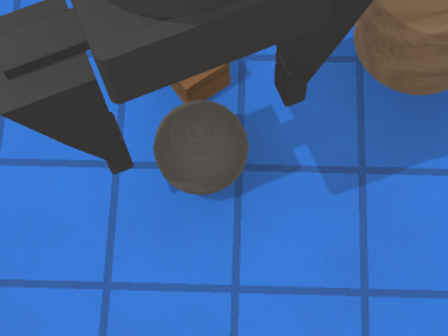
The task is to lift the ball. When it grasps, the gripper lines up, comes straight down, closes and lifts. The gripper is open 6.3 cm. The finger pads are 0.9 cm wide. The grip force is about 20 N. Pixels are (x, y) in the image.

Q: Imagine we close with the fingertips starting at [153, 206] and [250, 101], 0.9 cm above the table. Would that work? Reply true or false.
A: true
